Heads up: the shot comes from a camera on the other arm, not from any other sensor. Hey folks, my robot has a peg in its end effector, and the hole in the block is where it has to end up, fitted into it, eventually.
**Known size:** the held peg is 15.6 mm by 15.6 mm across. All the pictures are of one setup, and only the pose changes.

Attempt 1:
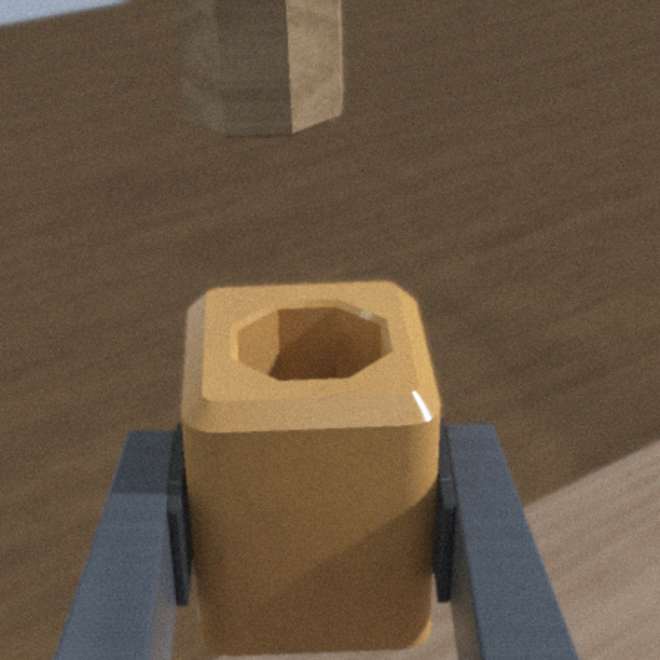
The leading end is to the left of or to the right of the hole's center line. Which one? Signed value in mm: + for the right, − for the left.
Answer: -4.1
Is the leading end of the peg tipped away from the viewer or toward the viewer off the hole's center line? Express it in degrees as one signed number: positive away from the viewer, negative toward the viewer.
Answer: 1
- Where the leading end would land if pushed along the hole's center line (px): [273, 348]
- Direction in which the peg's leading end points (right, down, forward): [0.06, 0.82, 0.57]
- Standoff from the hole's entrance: 27.8 mm

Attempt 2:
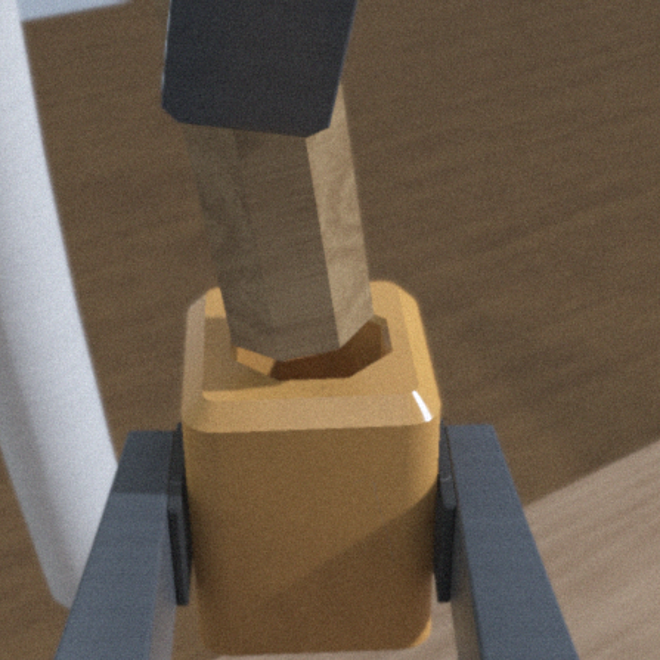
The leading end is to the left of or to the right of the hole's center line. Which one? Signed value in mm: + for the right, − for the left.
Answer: -1.1
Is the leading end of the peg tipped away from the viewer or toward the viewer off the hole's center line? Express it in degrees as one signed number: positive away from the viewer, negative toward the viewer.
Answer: 8
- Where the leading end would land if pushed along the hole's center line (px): [300, 352]
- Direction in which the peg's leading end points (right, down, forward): [0.17, 0.74, 0.65]
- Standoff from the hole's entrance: 4.4 mm

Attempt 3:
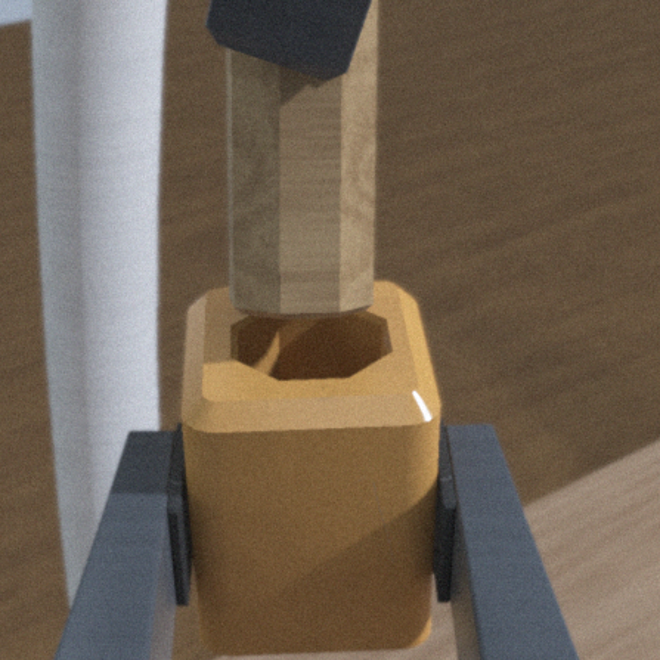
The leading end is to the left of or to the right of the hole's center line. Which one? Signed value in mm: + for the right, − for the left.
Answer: -1.1
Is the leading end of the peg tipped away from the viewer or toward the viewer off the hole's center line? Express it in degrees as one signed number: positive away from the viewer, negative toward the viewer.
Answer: -18
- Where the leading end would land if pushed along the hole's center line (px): [300, 331]
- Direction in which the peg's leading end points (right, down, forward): [0.01, 0.97, 0.26]
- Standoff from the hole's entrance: 3.1 mm

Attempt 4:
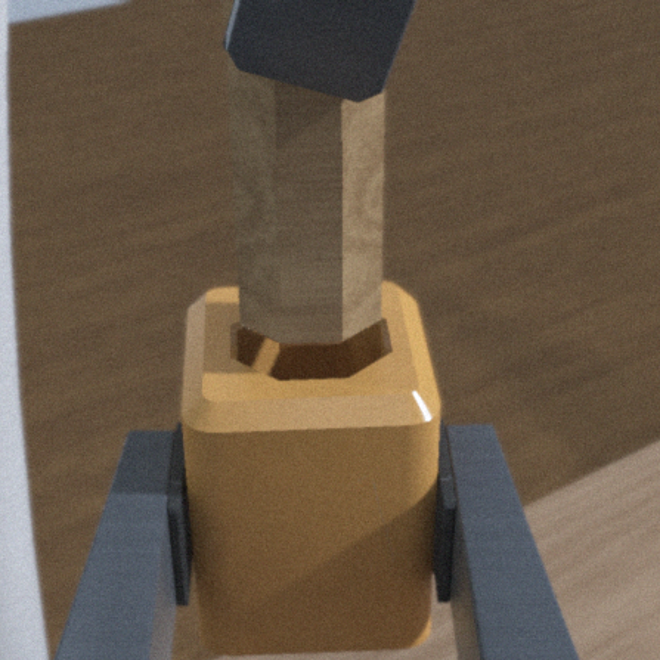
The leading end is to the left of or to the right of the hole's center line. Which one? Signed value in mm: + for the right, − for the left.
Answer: 0.0
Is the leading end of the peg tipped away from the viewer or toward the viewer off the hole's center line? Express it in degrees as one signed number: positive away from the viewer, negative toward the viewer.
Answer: 0
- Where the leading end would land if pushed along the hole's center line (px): [310, 338]
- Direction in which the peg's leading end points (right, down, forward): [0.04, 0.83, 0.55]
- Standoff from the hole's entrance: 3.1 mm
